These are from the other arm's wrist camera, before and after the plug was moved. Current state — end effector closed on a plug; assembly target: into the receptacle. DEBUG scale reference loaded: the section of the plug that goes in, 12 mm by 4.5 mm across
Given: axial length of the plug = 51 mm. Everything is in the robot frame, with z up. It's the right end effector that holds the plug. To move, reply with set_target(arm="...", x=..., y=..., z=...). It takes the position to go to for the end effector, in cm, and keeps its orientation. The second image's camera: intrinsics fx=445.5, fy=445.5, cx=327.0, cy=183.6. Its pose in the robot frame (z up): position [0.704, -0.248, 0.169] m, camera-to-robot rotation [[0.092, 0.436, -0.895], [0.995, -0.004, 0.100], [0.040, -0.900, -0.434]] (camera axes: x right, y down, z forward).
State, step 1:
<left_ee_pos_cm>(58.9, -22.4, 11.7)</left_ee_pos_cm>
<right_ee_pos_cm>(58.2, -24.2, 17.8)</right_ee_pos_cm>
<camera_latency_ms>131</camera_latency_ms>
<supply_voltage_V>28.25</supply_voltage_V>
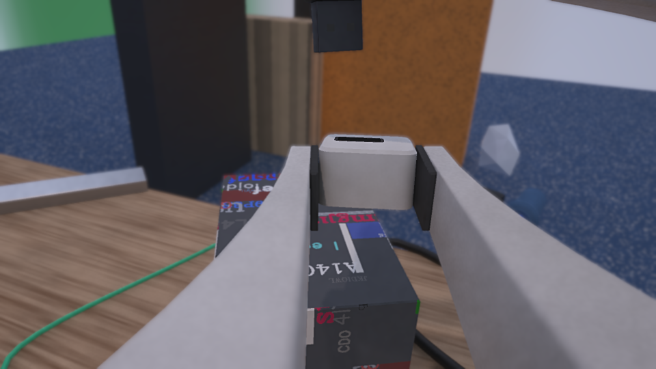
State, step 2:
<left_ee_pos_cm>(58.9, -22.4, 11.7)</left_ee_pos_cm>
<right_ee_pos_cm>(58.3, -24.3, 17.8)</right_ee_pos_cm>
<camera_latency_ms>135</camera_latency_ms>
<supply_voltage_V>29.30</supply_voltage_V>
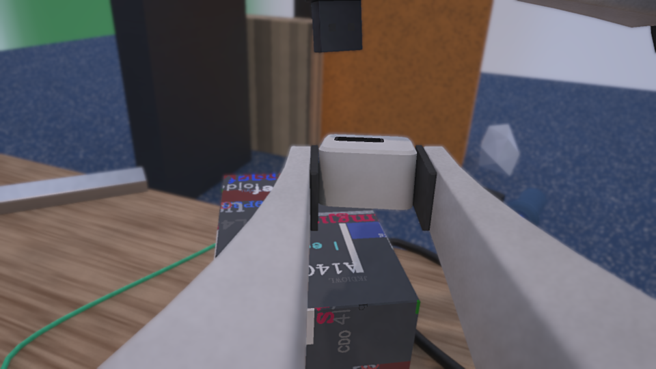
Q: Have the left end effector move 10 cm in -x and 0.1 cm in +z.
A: set_target(arm="left", x=48.9, y=-22.4, z=11.8)

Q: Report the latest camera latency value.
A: 135 ms
